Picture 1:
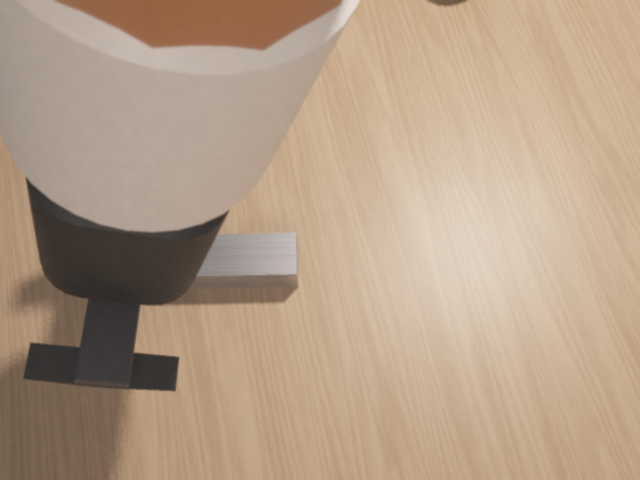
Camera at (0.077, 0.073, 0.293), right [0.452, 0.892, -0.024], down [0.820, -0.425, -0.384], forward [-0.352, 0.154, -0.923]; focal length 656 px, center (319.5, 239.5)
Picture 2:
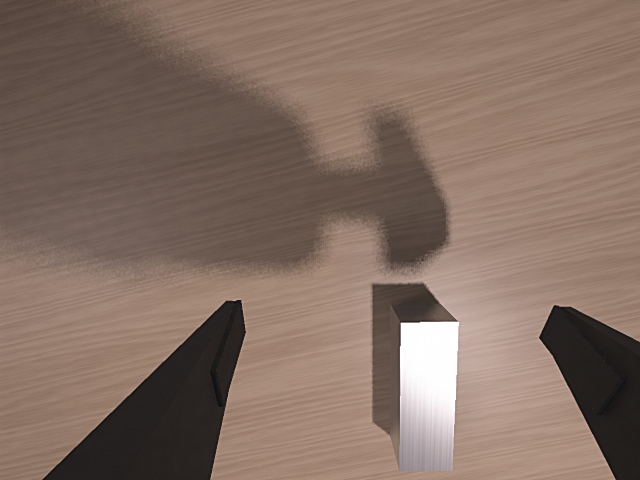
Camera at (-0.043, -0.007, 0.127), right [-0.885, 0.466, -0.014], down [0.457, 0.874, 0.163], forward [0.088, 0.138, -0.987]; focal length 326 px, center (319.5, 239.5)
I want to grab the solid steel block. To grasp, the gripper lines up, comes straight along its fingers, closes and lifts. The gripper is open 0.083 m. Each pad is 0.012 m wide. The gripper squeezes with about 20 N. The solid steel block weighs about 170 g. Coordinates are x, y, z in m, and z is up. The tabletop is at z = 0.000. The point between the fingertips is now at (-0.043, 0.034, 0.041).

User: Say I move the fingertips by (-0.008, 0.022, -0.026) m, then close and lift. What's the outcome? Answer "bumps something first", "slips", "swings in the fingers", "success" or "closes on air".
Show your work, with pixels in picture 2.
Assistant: Open fingertips: (311, 328) and (541, 332)
Their height above the table: 0.015 m
Way in: clear.
The fingers overlap it by 0.005 m from their tips.
Width at the pads: 0.020 m
Once gripped, the pads press on it head-on.
Weight: about 170 g
Center of mass: (420, 385)
The pads can hold that.
Answer: success
